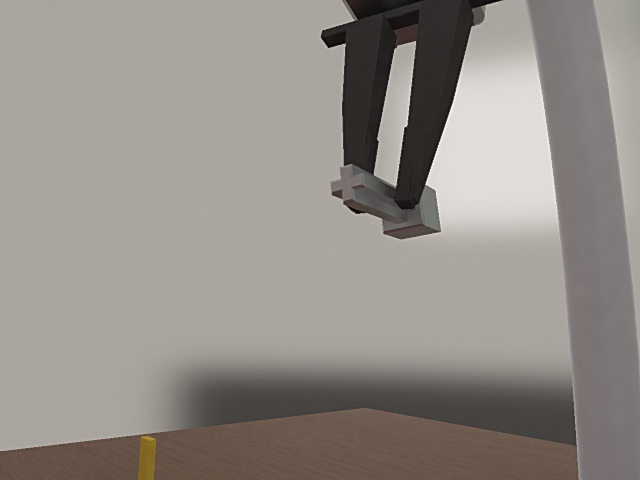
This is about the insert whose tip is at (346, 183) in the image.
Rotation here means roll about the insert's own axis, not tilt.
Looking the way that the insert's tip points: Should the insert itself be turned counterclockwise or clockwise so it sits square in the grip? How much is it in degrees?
7° counterclockwise
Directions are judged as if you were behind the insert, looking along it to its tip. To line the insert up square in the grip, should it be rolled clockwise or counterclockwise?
counterclockwise
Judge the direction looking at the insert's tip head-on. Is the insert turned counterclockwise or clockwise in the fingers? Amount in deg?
7° counterclockwise
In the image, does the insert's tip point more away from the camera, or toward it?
toward
